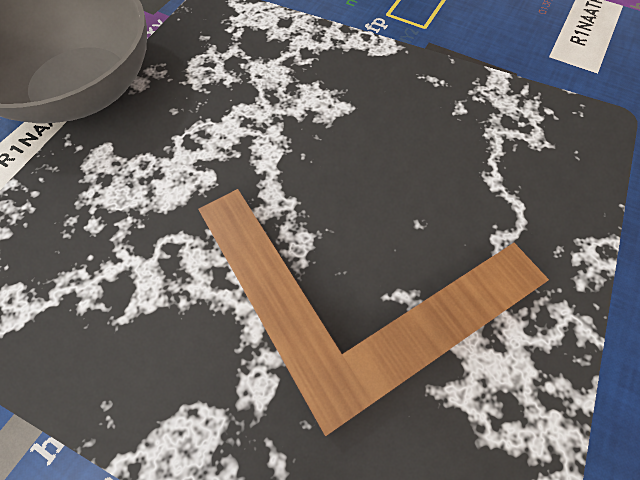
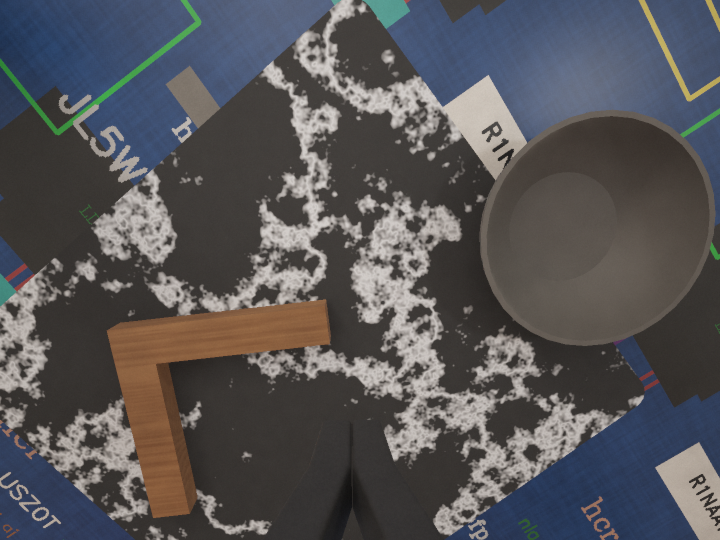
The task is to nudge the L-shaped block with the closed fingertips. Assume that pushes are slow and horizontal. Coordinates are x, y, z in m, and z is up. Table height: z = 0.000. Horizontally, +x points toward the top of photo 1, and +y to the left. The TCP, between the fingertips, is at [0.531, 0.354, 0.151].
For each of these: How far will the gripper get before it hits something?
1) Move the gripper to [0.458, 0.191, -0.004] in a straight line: About 0.210 m
